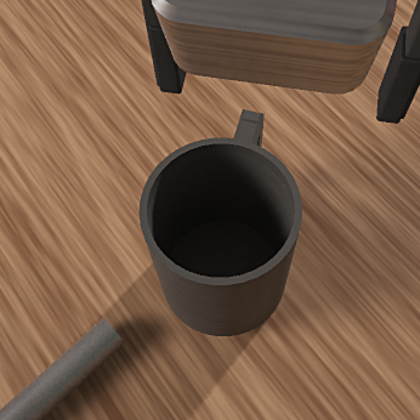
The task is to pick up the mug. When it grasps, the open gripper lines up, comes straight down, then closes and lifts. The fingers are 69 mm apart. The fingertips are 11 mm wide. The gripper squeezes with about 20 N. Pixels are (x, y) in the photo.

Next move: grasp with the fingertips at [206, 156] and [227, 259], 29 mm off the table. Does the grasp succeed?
Yes
